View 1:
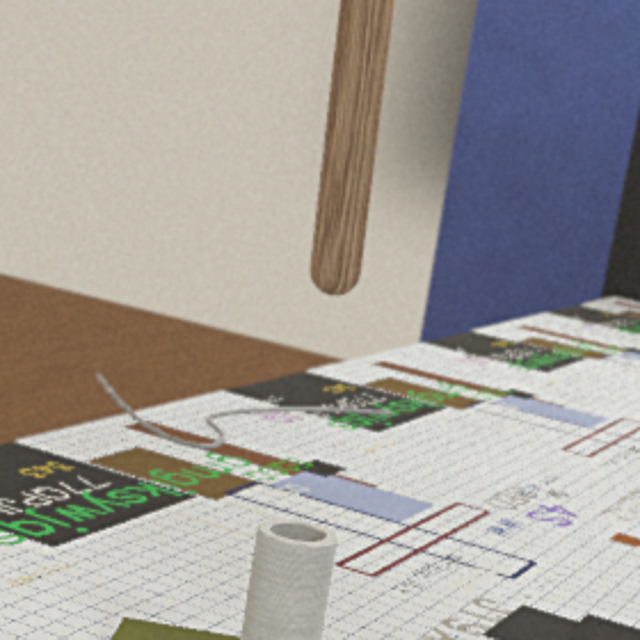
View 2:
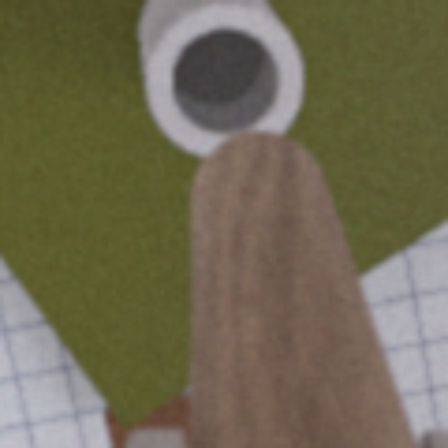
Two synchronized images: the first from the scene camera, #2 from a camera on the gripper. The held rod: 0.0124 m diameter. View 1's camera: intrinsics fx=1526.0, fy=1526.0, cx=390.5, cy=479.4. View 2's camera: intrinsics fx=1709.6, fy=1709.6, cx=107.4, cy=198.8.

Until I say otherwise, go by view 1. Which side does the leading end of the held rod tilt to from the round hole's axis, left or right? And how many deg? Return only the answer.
Right, 2°

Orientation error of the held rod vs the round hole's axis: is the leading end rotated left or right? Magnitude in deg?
Right, 2°

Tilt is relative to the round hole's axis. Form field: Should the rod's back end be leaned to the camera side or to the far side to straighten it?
The back end should be leaned 2° to the far side.

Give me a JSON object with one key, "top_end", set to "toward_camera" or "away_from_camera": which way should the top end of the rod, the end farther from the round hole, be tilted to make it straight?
{"top_end": "away_from_camera"}

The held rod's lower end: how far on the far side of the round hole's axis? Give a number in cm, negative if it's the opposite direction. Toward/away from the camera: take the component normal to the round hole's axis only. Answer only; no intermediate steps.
-0.05
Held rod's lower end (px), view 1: (332, 295)
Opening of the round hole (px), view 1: (297, 531)
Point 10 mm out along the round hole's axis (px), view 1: (303, 493)
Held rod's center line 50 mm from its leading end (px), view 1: (357, 82)
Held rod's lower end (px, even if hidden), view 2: (256, 183)
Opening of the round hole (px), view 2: (224, 81)
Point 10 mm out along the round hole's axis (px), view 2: (229, 95)
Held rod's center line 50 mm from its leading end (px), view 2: (282, 338)
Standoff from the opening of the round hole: 6.05 cm
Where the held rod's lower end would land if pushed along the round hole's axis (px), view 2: (218, 80)
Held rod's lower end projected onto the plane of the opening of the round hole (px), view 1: (295, 531)

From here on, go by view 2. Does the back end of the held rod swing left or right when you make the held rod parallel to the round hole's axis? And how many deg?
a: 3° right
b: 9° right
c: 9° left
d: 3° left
a

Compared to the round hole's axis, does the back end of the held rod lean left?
Yes
